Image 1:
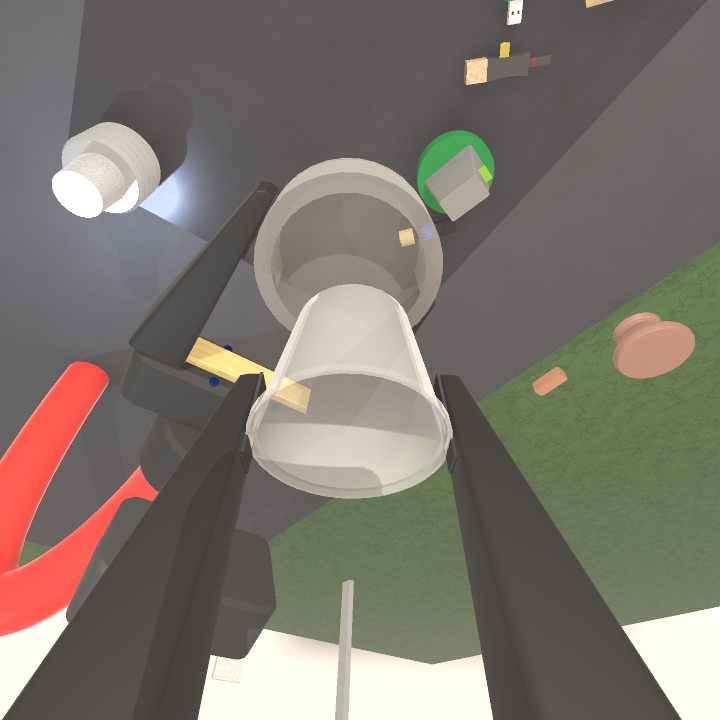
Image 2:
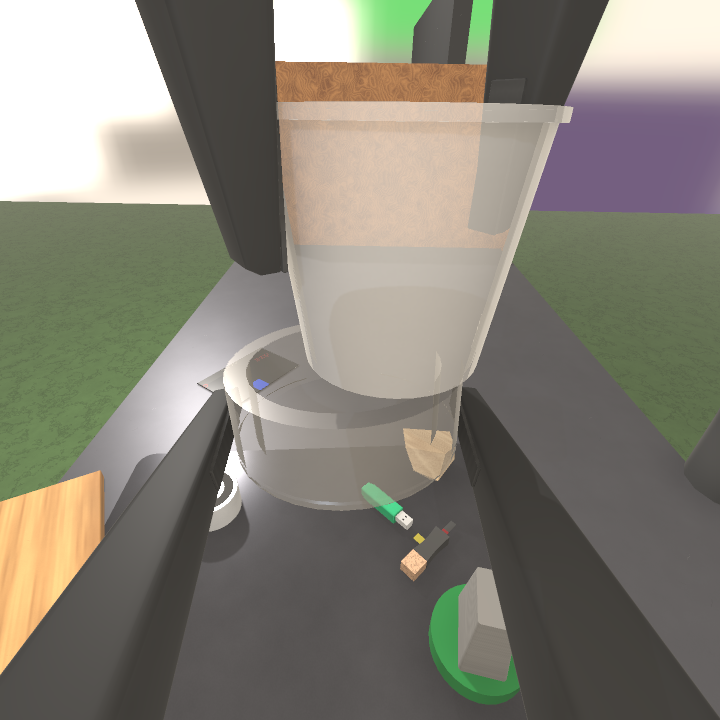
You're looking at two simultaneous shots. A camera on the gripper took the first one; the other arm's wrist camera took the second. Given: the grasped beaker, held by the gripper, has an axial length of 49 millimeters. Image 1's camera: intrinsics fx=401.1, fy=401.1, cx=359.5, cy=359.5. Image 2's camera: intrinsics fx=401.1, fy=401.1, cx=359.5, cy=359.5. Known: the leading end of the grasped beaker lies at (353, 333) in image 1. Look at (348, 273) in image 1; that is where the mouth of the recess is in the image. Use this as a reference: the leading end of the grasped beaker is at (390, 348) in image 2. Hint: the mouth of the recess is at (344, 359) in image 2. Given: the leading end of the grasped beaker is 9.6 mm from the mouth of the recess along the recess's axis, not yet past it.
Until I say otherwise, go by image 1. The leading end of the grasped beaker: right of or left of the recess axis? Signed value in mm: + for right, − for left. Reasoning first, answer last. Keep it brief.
Leading end at (353, 333), recess at (348, 273)
Gap along the axis ≈ 9.6 mm
Pushed straight in, it lands at (353, 319)
Its miss has a component of 5.4 px right
Scale that way ≈ 2.76 px/mm
Offset = 5.4 / 2.76 = 2.0 mm
Answer: 2.0
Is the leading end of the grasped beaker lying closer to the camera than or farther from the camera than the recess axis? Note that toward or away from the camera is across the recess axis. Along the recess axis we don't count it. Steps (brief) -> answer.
Image 1: leading end at (353, 333), recess at (348, 273)
Image 2: leading end at (390, 348), recess at (344, 359)
Let g be the gap along the axis, d the offset away from image 1's camera, and s the offset to the right in image 1
s ≈ 2.0 mm
In image 1 it looks 20.7 mm out along the axis: 0.41 g + 0.91 d - 0.02 s = 20.7
In image 2 it looks 2.1 mm out along the axis: 0.9 g - 0.38 d + 0.23 s = 2.1
Solving: g = 9.6 mm, d = 18.5 mm
Answer: farther
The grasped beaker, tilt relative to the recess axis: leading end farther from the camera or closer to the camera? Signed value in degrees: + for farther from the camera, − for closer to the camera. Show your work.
If it were straight, the grasped beaker would be seen about 32° from end-on
It's seen about 38° from end-on
Its rear end leans 38 - 32 = 6° farther from the camera, so its leading end points closer to the camera
Answer: -6
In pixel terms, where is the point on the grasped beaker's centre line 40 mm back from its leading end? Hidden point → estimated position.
(350, 419)
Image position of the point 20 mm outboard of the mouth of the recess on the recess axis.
(348, 300)
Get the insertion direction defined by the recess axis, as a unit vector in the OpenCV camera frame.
[-0.01, -0.59, 0.81]
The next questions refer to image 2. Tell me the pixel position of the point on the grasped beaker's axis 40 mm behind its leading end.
(401, 162)
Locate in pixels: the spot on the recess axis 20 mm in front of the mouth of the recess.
(340, 290)
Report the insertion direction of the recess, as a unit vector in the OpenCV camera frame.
[0.03, 0.90, 0.44]
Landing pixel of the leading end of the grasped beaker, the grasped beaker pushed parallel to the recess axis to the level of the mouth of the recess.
(390, 383)
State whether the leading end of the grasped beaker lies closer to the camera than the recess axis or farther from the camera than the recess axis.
closer
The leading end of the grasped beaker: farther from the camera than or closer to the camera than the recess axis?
closer
